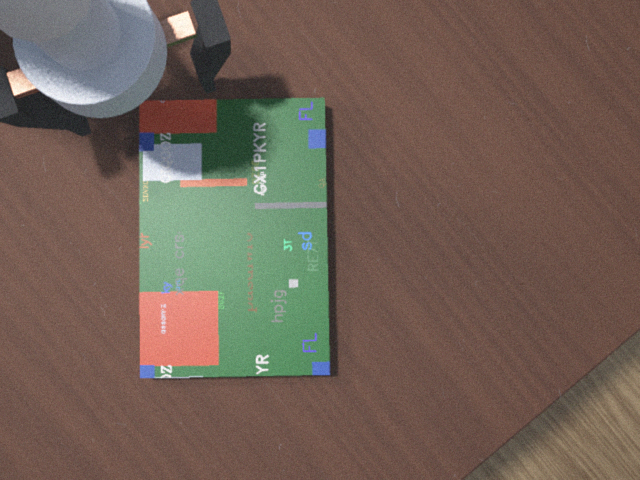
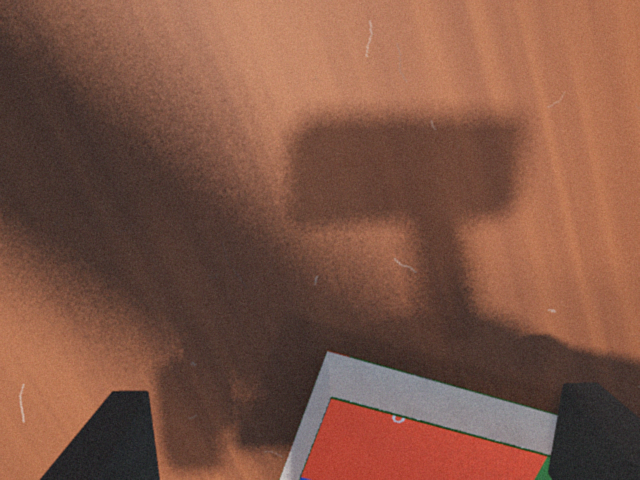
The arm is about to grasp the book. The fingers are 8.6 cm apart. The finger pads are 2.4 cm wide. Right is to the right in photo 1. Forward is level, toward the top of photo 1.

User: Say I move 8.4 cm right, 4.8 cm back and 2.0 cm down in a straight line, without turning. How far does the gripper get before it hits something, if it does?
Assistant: About 4.6 cm
